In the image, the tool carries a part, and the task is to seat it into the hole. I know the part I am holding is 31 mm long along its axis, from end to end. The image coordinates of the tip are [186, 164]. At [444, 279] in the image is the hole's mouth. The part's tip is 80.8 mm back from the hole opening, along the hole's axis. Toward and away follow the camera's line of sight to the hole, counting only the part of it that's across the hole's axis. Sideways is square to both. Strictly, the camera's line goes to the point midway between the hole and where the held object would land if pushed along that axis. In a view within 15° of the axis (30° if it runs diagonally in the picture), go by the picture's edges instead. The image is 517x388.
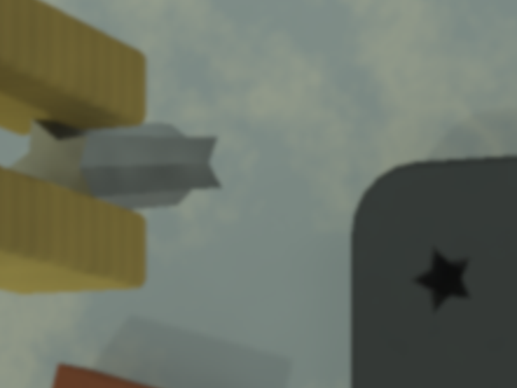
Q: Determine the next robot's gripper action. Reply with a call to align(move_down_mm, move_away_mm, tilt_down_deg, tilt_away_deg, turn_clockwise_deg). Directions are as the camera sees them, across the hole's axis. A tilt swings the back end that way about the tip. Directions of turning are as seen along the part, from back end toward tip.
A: align(0.2, 0.8, -9, 11, 0)
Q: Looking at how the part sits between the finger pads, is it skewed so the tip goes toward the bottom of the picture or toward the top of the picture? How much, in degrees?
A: Up, 12°
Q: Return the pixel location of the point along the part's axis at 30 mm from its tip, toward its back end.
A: [54, 168]
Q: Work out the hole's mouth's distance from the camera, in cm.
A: 24.9 cm
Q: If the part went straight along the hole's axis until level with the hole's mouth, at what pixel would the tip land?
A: [450, 280]
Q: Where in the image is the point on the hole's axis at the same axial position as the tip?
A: [178, 163]
